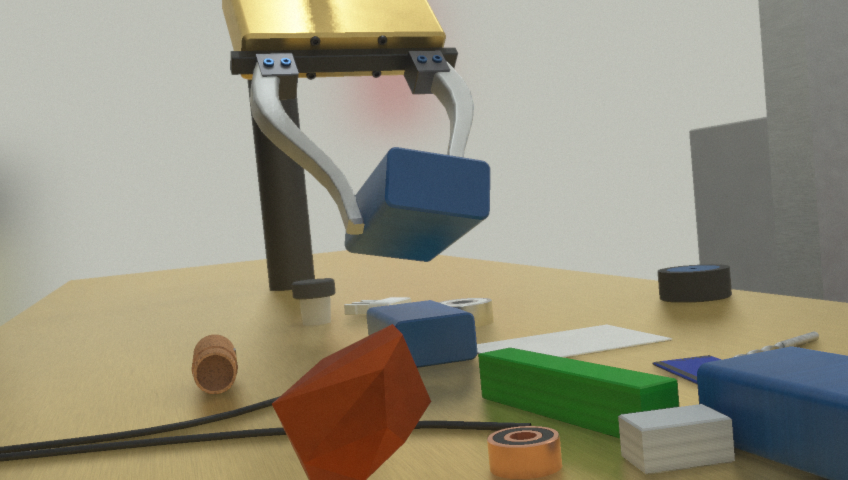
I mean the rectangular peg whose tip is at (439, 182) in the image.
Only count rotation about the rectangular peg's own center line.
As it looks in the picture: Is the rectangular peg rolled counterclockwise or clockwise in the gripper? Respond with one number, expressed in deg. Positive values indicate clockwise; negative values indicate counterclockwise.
+13
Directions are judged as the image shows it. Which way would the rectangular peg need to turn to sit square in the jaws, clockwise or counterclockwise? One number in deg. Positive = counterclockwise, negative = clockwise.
+13
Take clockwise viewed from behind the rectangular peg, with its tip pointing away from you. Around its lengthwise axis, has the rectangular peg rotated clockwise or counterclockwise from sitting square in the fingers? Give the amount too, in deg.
13° counterclockwise
